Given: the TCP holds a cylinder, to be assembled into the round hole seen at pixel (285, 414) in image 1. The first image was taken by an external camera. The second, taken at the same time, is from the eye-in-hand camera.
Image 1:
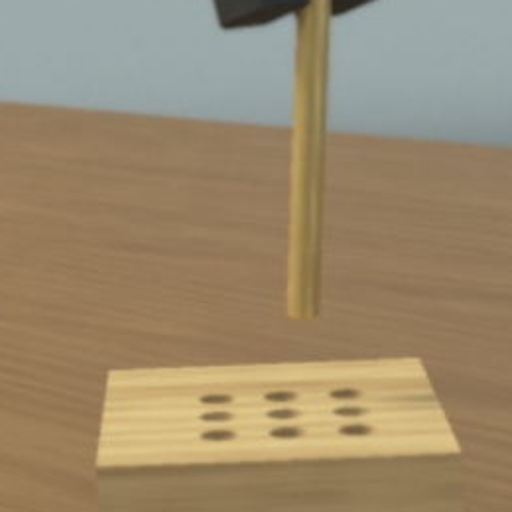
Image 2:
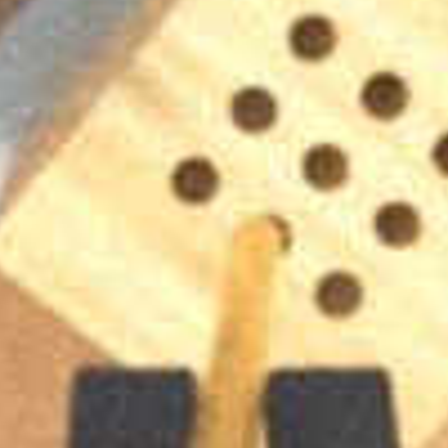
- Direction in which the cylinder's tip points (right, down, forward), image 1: [-0.02, 0.99, 0.14]
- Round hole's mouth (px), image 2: [325, 167]
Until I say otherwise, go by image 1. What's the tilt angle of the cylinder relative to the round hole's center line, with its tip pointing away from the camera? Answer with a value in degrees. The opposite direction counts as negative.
-1
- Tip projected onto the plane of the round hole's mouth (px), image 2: [252, 203]
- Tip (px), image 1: [303, 316]
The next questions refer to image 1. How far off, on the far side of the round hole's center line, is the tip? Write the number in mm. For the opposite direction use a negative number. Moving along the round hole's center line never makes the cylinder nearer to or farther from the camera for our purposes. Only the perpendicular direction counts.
+6.6
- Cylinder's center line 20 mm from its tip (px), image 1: [309, 155]
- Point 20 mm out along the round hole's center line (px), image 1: [278, 251]
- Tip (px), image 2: [255, 238]
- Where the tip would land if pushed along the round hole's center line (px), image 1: [306, 399]
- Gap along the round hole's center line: 10.5 mm
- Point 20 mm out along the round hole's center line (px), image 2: [342, 234]
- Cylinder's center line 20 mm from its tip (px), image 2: [245, 310]
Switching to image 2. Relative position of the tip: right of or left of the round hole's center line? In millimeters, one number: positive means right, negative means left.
-6.8
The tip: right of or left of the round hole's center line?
Left
